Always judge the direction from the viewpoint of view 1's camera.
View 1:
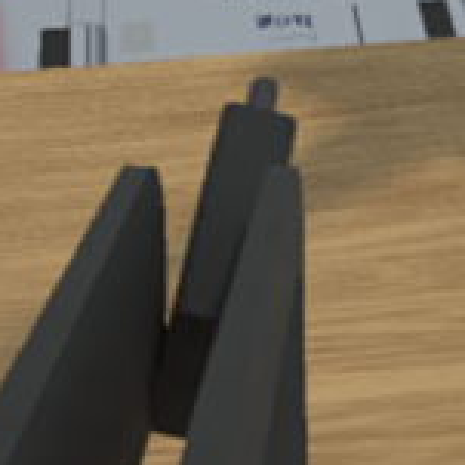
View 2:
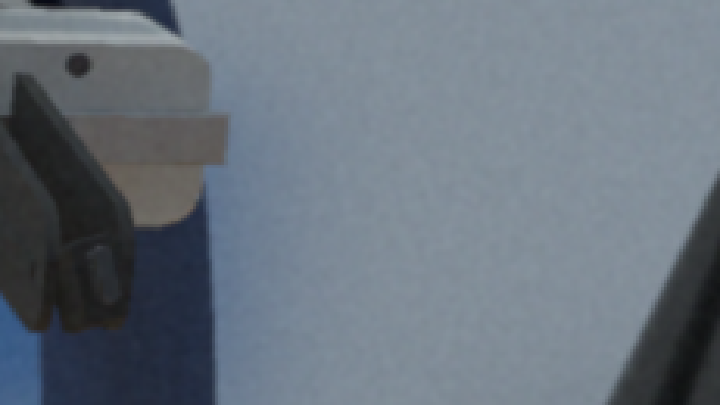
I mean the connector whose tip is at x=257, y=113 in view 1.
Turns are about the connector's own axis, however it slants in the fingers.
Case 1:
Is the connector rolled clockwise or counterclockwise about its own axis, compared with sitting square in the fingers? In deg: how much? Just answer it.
clockwise, 15°

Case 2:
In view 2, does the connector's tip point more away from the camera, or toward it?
toward

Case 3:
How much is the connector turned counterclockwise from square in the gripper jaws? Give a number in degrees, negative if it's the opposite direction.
-15

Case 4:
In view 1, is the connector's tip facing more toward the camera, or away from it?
away
